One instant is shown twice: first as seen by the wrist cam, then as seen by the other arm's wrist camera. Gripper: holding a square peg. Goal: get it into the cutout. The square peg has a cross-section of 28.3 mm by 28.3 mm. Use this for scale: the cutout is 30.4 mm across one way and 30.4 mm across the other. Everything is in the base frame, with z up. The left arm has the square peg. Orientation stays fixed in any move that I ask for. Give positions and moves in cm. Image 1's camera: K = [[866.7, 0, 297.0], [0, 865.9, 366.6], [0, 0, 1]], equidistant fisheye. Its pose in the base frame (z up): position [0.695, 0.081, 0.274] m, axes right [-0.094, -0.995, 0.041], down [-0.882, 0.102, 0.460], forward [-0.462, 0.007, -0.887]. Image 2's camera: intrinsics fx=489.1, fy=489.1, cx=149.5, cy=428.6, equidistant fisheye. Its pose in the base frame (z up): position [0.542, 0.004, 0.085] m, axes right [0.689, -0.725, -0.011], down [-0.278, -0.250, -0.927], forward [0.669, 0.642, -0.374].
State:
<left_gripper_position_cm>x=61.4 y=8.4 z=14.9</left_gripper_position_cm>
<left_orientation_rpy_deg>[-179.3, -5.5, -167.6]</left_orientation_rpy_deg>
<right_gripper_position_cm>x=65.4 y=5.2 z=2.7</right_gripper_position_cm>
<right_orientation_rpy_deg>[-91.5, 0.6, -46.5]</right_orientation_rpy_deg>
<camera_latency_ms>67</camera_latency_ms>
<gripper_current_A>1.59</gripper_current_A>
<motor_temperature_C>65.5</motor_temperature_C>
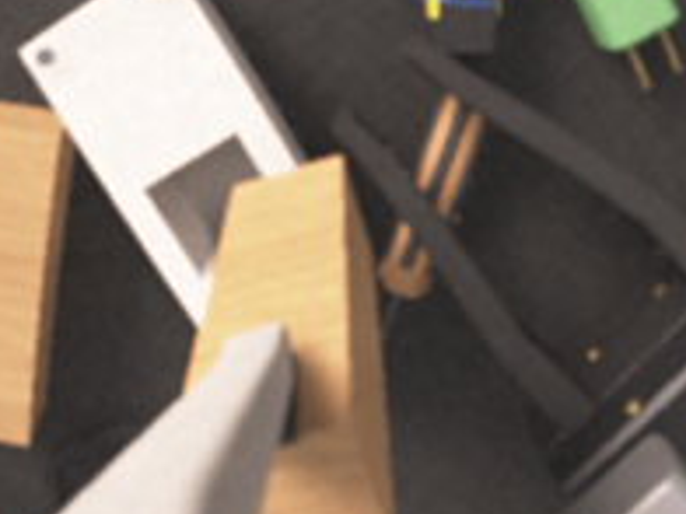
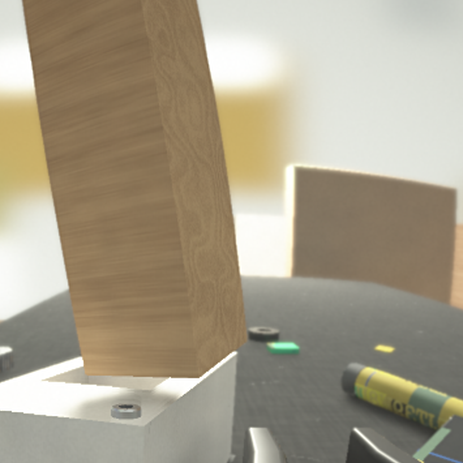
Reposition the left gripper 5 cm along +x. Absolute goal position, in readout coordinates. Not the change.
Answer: x=66.4 y=8.4 z=14.9
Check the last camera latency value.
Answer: 67 ms
